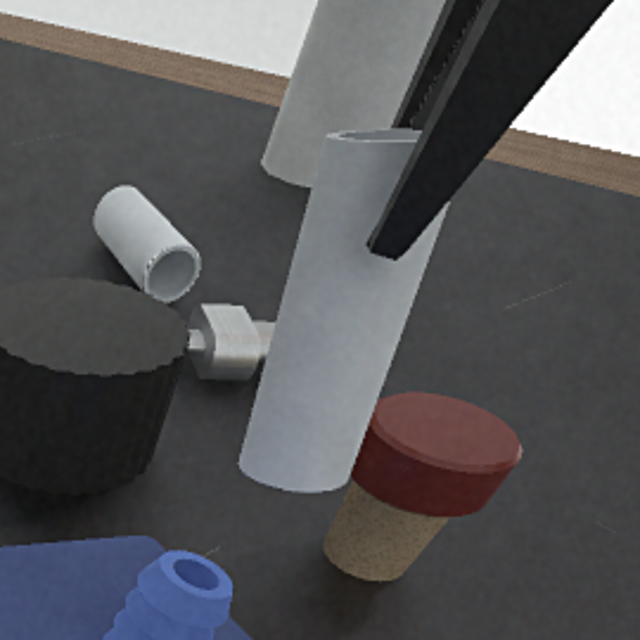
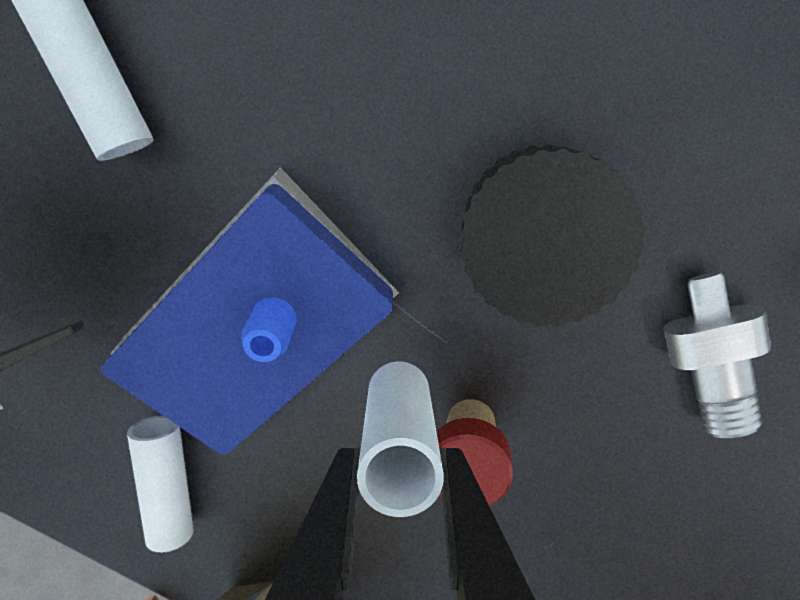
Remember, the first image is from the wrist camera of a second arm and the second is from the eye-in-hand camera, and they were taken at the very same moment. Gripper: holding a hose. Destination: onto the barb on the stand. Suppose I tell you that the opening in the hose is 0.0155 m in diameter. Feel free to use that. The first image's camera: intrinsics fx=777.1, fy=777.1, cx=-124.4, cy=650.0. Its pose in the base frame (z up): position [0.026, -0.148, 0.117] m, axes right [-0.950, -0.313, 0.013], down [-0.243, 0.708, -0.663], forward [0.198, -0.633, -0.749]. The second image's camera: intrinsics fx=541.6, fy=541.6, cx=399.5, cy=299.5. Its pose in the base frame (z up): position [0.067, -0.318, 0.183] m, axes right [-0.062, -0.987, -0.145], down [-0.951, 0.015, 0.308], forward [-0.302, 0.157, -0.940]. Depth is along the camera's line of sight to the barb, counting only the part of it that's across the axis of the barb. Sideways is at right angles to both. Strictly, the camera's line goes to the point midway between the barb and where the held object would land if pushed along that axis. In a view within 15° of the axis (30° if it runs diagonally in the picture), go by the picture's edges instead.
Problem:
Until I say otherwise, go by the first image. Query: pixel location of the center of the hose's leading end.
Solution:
[292, 470]

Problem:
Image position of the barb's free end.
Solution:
[196, 574]

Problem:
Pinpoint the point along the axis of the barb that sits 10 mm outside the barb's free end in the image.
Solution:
[229, 521]

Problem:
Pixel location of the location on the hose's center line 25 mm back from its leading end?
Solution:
[335, 333]

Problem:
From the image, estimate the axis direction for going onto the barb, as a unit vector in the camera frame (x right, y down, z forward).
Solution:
[-0.21, 0.70, 0.68]

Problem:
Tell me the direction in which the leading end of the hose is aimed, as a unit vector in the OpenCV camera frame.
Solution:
[0.04, 0.79, 0.61]

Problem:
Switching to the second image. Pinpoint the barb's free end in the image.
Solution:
[262, 346]

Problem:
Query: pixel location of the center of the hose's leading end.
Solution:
[398, 390]

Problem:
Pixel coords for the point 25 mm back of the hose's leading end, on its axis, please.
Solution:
[399, 423]

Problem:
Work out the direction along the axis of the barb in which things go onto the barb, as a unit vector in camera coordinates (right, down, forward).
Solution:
[0.00, -0.45, 0.89]

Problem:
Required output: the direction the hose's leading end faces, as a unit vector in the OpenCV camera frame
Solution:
[-0.01, -0.20, 0.98]

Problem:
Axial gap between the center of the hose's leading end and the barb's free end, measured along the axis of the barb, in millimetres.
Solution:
4 mm

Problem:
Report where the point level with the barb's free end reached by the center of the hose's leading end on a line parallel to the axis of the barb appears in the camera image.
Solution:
[398, 382]

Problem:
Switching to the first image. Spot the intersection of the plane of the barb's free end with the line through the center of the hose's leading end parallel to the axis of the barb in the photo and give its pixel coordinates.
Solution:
[280, 487]

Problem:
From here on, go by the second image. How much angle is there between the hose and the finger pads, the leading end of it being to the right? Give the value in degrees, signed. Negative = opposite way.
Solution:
-0.5

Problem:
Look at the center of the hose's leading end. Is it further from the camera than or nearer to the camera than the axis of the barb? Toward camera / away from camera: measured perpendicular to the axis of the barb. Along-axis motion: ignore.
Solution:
further

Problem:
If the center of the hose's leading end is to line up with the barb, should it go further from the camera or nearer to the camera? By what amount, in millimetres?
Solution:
nearer, 4 mm

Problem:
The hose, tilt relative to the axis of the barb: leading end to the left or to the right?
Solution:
right

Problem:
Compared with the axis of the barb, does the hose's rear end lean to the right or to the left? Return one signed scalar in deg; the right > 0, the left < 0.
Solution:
-2.8

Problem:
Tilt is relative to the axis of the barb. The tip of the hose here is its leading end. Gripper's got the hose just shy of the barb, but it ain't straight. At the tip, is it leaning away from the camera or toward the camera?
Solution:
Away

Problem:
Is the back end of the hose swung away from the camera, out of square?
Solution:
No

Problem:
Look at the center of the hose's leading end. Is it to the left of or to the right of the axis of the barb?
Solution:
right

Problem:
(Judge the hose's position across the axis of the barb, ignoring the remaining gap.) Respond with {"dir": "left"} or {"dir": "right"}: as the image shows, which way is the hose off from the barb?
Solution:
{"dir": "right"}
